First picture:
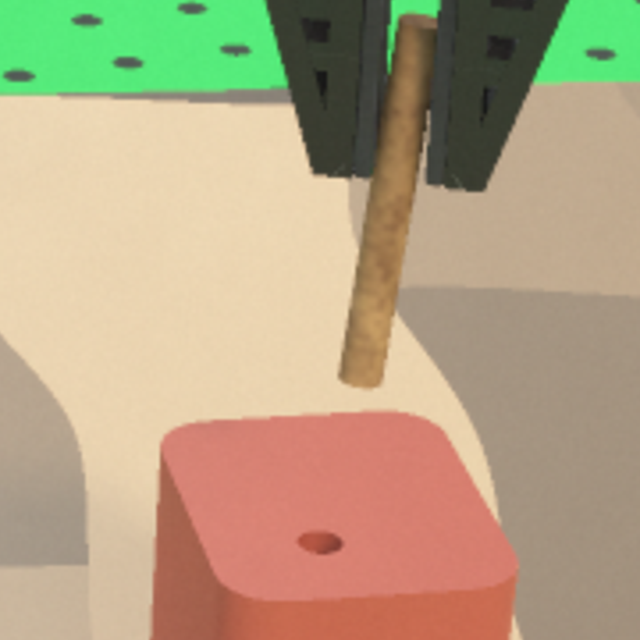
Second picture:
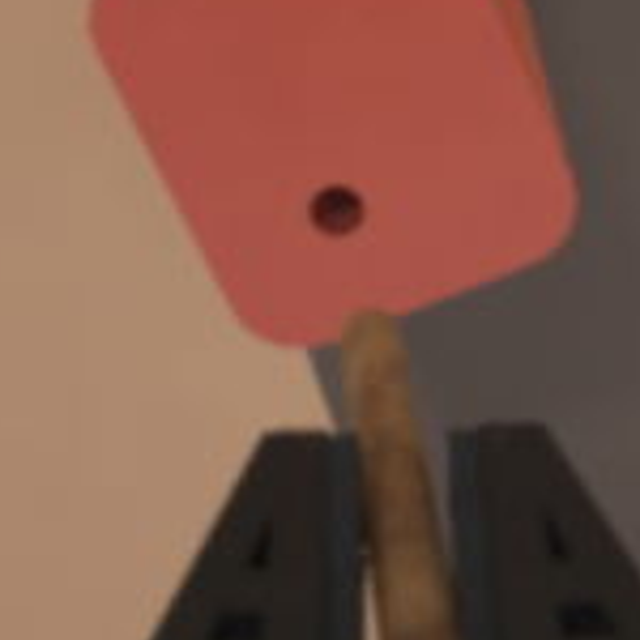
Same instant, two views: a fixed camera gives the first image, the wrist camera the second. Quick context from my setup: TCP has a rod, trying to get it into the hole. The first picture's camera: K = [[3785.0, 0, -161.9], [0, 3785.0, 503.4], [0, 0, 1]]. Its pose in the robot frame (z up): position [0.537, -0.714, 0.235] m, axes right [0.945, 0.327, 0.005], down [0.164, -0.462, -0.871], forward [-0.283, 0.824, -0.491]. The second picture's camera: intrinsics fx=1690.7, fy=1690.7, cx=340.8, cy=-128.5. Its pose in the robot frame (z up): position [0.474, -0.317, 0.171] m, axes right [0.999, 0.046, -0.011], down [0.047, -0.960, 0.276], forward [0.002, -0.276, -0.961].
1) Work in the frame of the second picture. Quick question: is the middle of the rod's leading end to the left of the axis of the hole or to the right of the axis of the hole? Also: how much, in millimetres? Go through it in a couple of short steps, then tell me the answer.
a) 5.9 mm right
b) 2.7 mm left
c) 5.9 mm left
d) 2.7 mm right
Leading end at (370, 336), hole at (336, 211)
Gap along the axis ≈ 19.1 mm
Pushed straight in, it lands at (369, 212)
Its miss has a component of 32.2 px right
Scale that way ≈ 12.0 px/mm
Offset = 32.2 / 12.0 = 2.7 mm
=> d
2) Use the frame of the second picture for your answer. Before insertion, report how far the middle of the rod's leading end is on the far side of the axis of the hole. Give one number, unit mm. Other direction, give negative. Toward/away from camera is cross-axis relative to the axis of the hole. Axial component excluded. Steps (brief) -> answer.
The second picture: leading end at (370, 336), hole at (336, 211)
The first picture: leading end at (360, 379), hole at (320, 542)
Let g be the gap along the axis, d the offset away from the second picture's camera, and s the offset to the right in the second picture
s ≈ 2.7 mm
In the second picture it looks 8.8 mm out along the axis: 0.46 g + 0.89 d - 0.02 s = 8.8
In the first picture it looks 16.3 mm out along the axis: 0.87 g - 0.49 d - 0.07 s = 16.3
Solving: g = 19.0 mm, d = 0.1 mm
=> 0.1
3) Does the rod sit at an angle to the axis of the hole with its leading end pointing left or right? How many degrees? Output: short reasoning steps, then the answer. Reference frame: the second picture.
Leading end at (370, 336)
30 mm back along its center line: (410, 581)
If it were straight, that would be at (373, 628)
The difference has a component of 36.4 px right
At about 18.11 px/mm, that's 36.4 / 18.11 = 2.0 mm
Its back end leans asin(2.0 / 30) = 4° that way, so its leading end points left
=> Left, 4°
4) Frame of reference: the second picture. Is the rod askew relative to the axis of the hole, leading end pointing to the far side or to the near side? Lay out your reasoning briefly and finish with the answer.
If it were straight, the rod would be seen about 31° from end-on
It's seen about 26° from end-on
Its back end leans 31 - 26 = 5° to the near side, so its leading end points to the far side
=> Far side
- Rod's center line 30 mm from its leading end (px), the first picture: (408, 92)
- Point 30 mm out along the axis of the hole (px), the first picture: (341, 276)
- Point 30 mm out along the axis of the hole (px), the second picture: (330, 423)
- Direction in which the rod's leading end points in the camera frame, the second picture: [-0.06, -0.18, 0.98]
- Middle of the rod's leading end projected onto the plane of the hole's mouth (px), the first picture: (346, 546)
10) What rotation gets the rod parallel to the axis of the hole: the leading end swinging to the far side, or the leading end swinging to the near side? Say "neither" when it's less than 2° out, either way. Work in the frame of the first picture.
Far side
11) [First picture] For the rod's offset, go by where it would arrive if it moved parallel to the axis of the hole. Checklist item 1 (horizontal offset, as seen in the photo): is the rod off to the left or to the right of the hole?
Right
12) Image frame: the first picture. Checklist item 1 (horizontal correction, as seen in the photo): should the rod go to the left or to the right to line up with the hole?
Left
